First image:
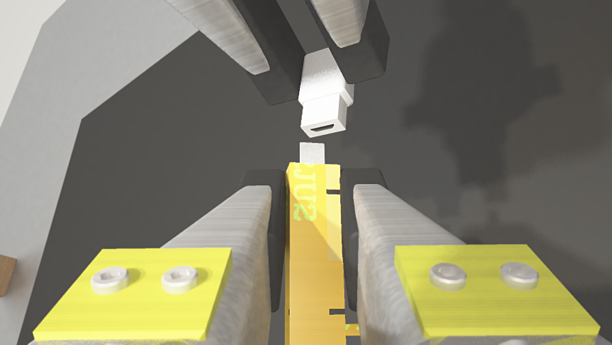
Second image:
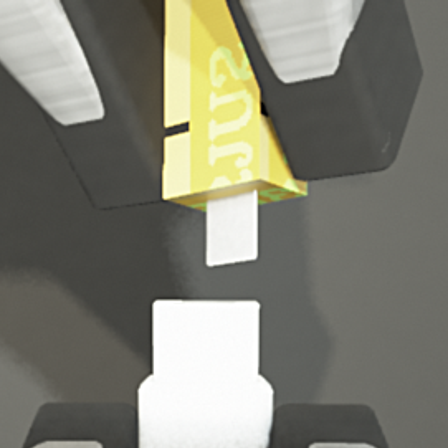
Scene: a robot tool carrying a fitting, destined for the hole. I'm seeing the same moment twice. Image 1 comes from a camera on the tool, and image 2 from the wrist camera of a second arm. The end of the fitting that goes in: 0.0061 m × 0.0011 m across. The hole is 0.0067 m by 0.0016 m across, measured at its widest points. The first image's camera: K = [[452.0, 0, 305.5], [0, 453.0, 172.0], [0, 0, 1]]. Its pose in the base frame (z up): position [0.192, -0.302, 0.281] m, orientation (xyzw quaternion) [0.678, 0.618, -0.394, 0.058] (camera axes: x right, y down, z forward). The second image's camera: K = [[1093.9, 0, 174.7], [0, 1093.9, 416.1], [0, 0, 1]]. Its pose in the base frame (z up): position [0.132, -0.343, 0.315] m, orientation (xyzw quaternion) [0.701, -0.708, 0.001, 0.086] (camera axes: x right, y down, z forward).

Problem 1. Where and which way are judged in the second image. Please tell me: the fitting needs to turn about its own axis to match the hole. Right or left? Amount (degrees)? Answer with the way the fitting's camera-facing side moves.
Right, 39°

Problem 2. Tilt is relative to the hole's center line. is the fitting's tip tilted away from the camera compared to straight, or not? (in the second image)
no

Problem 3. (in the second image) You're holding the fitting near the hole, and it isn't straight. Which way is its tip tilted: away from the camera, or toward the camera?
toward
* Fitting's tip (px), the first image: [311, 143]
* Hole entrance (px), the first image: [323, 128]
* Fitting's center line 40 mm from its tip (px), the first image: [314, 313]
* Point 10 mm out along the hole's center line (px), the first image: [319, 162]
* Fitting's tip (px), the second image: [234, 262]
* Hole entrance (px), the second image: [206, 302]
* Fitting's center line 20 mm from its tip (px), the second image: [234, 65]
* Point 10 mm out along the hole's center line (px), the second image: [206, 200]
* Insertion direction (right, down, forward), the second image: [0.00, 0.99, 0.16]
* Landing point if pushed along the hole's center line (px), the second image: [233, 302]
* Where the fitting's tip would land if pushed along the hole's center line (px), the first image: [313, 130]

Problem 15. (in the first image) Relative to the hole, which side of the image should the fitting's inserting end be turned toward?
Right

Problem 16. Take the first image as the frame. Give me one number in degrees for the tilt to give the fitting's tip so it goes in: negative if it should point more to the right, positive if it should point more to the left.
-7°
